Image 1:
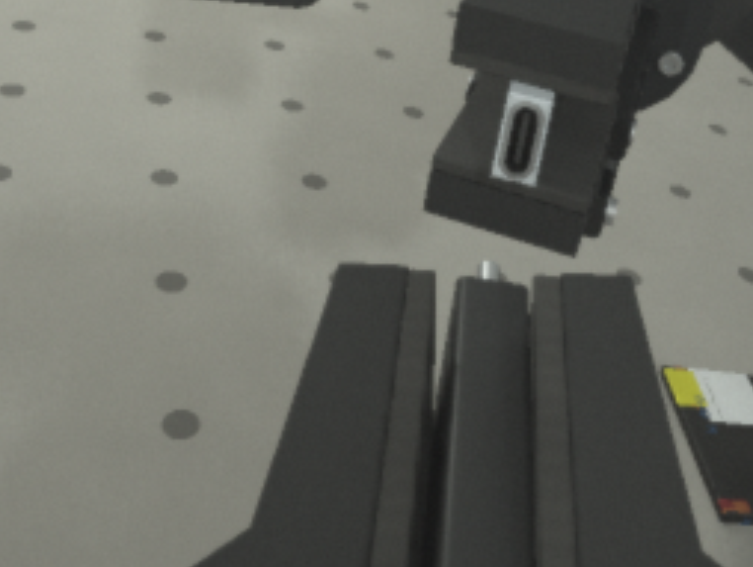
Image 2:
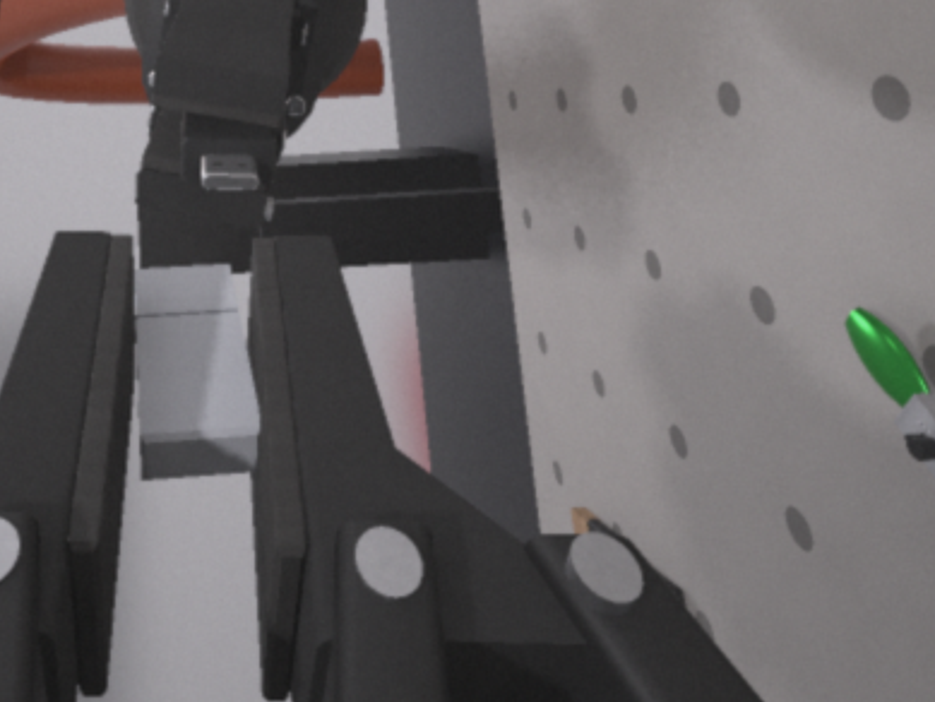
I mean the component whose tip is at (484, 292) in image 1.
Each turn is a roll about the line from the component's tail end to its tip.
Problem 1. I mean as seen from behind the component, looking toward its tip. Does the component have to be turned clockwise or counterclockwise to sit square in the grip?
Counterclockwise
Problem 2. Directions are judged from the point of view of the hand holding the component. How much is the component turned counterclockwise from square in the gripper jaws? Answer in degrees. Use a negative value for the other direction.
-7
